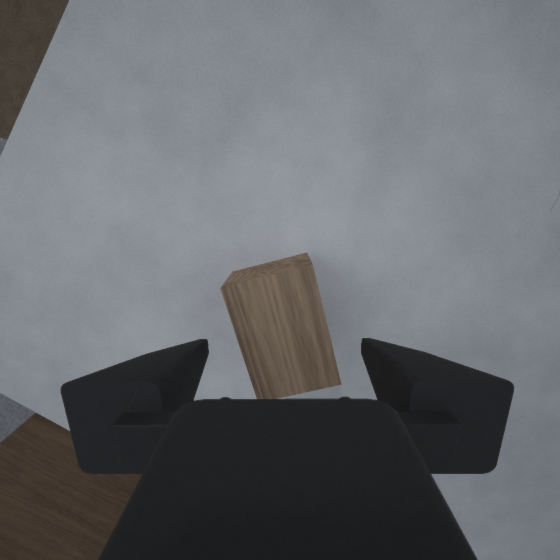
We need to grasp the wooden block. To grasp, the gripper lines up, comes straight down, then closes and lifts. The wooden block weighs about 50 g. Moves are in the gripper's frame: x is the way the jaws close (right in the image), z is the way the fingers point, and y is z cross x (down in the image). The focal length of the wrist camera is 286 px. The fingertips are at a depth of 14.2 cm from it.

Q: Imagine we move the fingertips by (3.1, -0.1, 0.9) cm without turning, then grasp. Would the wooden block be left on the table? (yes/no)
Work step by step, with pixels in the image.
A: Open fingertips: (271, 335) and (415, 334)
Their height above the table: 1.6 cm
Way in: a finger hits the wooden block at (269, 344).
Answer: yes
